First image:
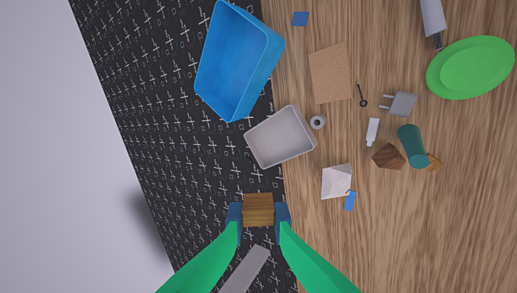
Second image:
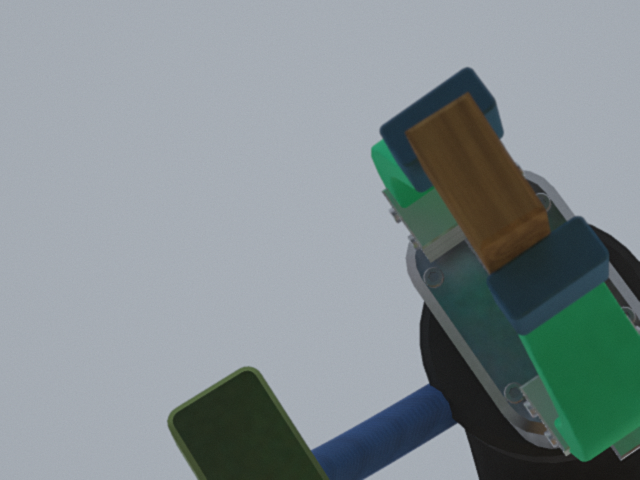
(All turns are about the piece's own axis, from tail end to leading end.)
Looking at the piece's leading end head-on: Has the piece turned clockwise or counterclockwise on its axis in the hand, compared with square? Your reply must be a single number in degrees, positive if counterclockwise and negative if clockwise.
-3

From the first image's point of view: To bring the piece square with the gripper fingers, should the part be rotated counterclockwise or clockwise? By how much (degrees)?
Clockwise, 3°
